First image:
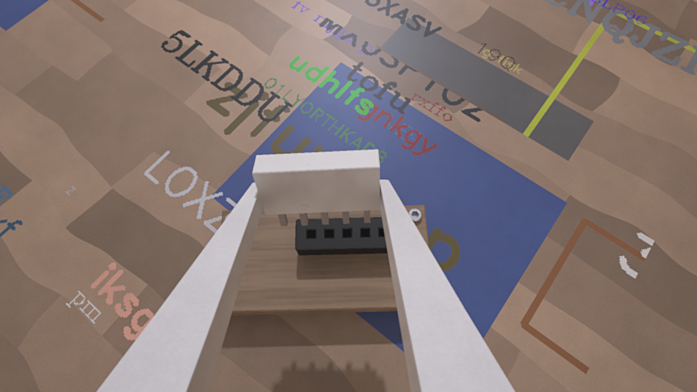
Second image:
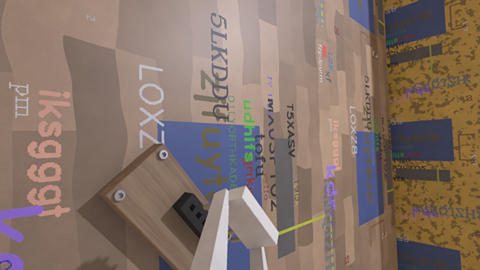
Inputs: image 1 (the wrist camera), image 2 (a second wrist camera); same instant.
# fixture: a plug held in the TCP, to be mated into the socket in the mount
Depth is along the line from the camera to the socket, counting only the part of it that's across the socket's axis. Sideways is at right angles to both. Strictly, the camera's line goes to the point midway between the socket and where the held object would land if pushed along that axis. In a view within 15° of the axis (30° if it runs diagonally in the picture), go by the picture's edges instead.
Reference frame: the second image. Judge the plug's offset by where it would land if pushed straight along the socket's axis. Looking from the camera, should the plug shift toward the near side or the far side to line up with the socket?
Far side
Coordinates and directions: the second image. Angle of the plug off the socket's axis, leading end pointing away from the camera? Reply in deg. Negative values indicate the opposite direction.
-8
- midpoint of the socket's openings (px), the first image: x=347, y=232
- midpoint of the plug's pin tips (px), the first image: x=325, y=222
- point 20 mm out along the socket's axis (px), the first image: x=346, y=218
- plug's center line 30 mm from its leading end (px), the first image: x=316, y=164
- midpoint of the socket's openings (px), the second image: x=205, y=223
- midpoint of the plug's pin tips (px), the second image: x=218, y=224
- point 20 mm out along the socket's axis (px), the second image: x=223, y=228
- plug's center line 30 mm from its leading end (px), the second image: x=259, y=216
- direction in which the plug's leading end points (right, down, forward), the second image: [-0.83, 0.31, 0.47]
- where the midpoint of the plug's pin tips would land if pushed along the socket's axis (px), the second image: x=197, y=218
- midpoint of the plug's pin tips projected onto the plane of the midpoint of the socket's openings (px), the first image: x=329, y=238
